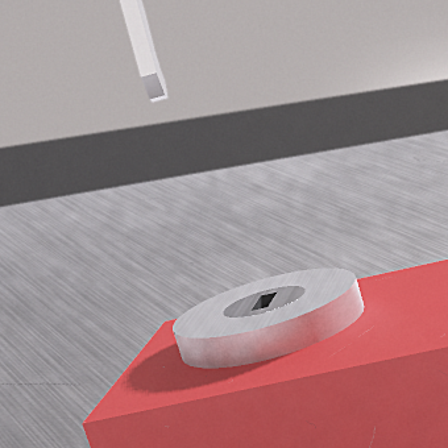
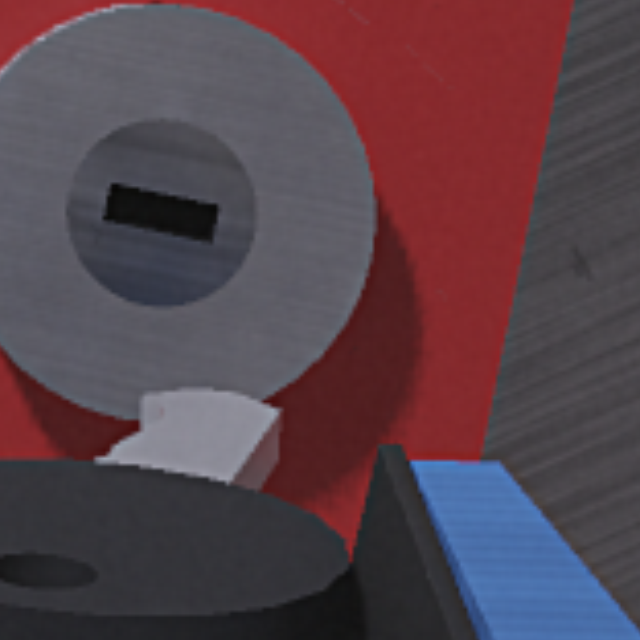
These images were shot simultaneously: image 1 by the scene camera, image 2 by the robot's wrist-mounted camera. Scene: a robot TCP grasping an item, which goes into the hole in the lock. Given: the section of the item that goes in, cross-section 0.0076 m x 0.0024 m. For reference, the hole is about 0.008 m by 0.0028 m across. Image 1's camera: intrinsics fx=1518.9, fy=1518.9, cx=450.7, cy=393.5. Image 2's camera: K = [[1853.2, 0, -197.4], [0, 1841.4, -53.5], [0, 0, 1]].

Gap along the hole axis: 34.7 mm
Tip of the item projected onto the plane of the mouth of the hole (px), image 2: (141, 302)
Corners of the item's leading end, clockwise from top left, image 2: (194, 388), (237, 393), (236, 439), (193, 433)
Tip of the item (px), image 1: (158, 98)
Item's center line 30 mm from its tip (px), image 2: (74, 578)
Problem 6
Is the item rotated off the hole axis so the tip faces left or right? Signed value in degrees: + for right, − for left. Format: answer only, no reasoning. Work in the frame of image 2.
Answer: +19
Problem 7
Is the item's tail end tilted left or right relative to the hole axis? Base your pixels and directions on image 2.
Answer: Left
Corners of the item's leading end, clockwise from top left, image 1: (149, 99), (165, 95), (167, 97), (152, 102)
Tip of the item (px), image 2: (215, 413)
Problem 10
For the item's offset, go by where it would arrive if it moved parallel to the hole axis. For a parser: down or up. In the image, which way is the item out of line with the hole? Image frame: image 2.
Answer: down
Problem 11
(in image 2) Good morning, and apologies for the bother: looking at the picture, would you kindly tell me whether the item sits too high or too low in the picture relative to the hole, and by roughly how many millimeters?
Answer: Too low, by 6.5 mm
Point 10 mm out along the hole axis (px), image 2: (179, 231)
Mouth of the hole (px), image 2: (161, 213)
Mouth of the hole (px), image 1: (264, 301)
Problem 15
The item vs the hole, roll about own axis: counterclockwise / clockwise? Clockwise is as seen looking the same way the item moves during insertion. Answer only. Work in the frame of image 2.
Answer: Counterclockwise
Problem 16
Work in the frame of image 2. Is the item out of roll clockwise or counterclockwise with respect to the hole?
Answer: Counterclockwise
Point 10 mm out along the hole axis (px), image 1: (246, 242)
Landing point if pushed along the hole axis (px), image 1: (225, 310)
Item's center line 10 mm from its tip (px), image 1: (141, 35)
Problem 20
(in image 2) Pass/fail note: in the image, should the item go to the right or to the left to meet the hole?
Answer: To the right
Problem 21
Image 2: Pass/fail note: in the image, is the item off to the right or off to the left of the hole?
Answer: Off to the left
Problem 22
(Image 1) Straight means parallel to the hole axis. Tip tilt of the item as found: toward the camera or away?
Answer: As found, the tip is tilted 19° toward the camera.
